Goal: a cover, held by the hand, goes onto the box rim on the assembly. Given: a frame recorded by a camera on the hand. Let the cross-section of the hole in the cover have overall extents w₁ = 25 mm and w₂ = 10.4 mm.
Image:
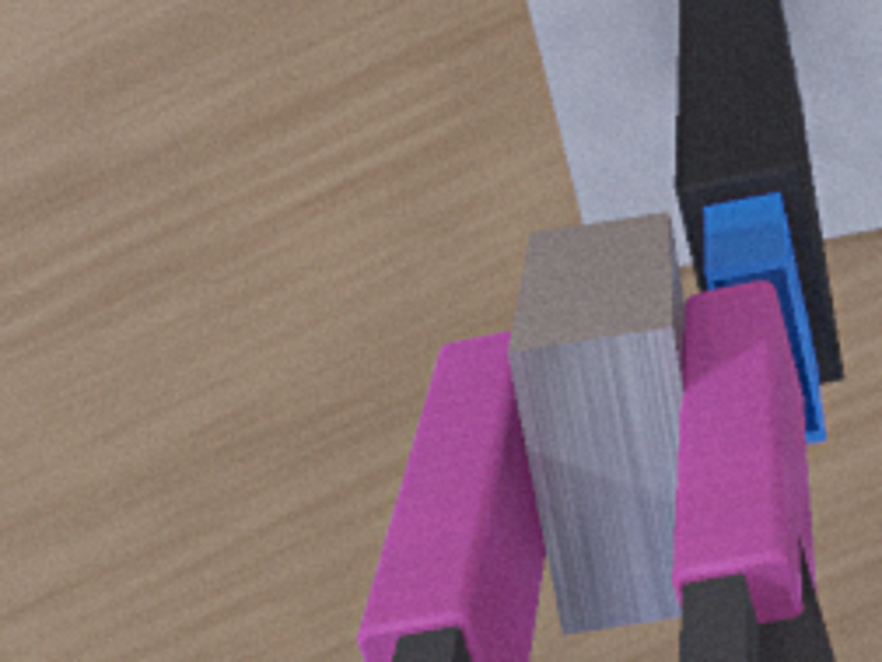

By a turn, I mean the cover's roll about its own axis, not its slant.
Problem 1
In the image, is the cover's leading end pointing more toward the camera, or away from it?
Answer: Away
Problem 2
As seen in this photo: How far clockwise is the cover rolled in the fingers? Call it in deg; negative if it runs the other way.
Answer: 5
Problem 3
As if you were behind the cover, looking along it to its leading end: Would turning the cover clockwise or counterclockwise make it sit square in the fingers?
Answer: Counterclockwise
